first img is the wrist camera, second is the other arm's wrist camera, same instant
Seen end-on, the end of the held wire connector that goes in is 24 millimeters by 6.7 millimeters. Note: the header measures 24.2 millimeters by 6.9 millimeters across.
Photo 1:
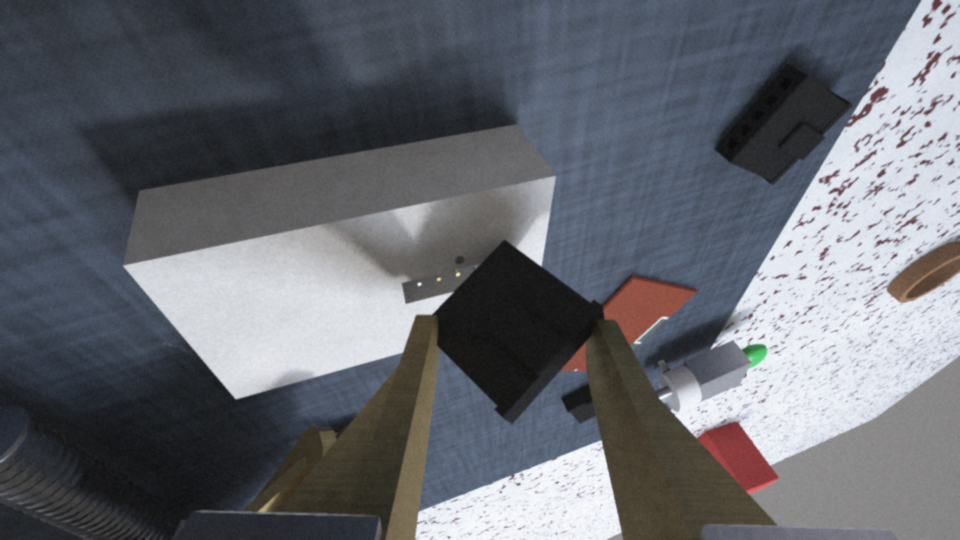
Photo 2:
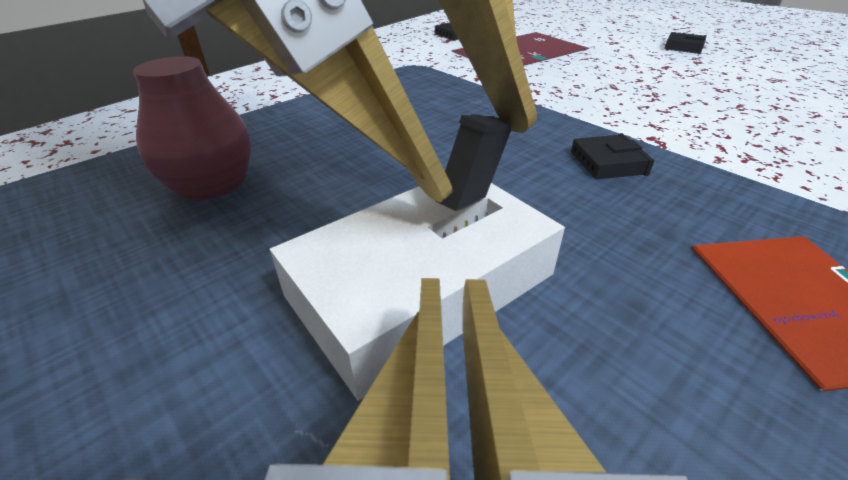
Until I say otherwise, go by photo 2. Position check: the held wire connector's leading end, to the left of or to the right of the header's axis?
Left
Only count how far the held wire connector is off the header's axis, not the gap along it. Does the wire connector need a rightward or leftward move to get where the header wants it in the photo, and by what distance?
Rightward, 1.6 mm
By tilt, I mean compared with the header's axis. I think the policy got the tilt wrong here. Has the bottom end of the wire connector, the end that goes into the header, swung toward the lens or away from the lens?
toward
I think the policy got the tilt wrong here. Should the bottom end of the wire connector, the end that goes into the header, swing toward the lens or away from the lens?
away
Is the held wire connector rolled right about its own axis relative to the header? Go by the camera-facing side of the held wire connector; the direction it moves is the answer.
Yes
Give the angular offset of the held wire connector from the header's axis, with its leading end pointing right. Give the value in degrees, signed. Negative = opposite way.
-16
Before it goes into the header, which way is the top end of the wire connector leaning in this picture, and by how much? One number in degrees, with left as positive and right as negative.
-16°
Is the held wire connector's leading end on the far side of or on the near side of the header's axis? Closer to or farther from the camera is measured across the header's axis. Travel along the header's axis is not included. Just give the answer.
Far side
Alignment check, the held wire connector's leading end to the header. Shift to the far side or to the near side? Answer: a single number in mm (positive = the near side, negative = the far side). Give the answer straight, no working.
1.8
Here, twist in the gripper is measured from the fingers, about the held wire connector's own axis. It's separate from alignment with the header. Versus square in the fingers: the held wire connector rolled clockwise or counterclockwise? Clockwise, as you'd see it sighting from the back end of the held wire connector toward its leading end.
Counterclockwise
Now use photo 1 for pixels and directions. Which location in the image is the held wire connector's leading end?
[467, 289]
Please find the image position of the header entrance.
[460, 279]
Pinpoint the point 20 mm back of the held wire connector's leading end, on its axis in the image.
[540, 352]
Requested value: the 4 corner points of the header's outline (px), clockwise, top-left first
[401, 282], [514, 255], [512, 276], [405, 304]
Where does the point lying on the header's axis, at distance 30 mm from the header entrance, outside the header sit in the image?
[512, 405]
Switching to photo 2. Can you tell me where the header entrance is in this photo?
[466, 217]
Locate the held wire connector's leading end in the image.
[461, 199]
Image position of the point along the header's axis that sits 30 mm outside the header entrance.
[472, 121]
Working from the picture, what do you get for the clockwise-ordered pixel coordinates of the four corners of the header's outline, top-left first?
[427, 226], [487, 197], [503, 207], [442, 238]
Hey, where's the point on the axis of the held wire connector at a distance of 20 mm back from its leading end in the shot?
[485, 134]
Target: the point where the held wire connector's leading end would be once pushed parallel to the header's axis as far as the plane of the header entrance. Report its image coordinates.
[461, 213]
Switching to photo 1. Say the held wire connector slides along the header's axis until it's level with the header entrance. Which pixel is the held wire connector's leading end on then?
[459, 271]
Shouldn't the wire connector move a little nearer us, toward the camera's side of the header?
No
